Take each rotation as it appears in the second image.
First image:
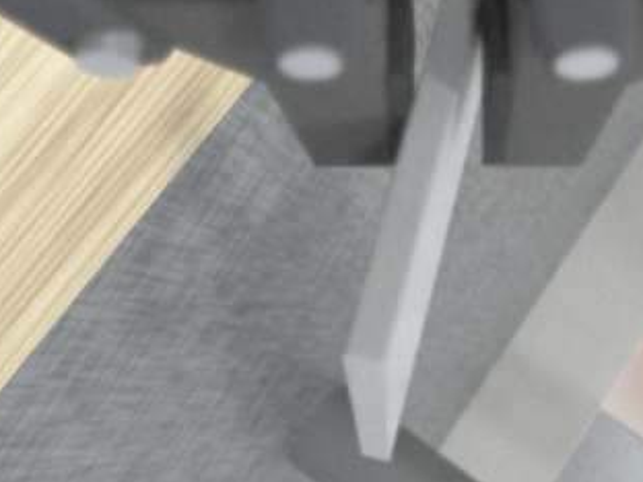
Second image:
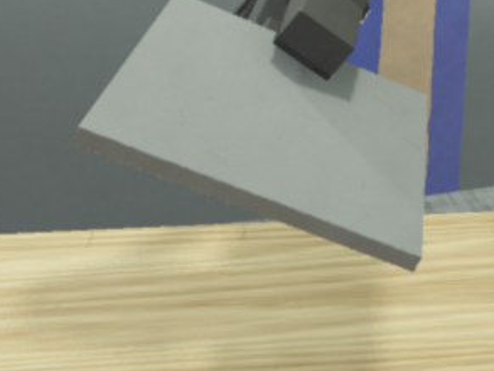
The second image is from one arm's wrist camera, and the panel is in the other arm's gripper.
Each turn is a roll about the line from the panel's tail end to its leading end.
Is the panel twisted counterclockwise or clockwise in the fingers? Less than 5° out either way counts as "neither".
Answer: counterclockwise

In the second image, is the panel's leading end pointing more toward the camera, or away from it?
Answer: toward

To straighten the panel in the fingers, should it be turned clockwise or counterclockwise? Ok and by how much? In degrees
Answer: clockwise, 13.4°
